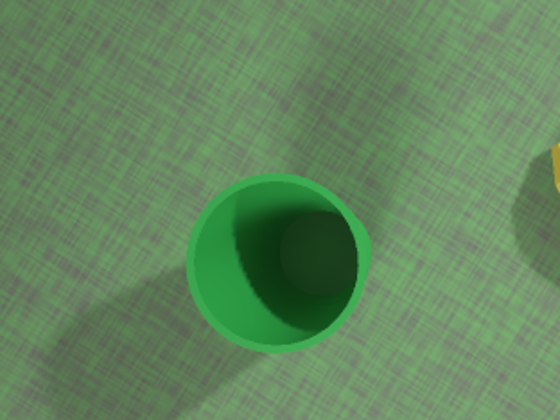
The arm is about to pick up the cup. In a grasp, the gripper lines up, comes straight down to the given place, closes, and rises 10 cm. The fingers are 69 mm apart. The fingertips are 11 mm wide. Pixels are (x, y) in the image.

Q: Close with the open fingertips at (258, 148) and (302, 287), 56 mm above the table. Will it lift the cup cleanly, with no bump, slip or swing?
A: Yes
